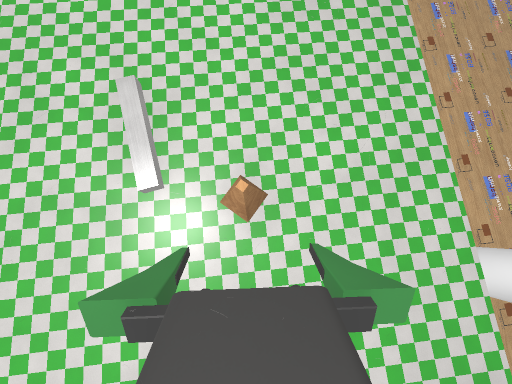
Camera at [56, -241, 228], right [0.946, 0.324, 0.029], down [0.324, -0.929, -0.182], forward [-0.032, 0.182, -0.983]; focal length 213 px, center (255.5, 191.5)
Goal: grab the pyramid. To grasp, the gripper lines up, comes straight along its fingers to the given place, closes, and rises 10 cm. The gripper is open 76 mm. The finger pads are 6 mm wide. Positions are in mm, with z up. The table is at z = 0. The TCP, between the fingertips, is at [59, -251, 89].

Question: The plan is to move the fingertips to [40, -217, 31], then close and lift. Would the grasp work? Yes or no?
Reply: No
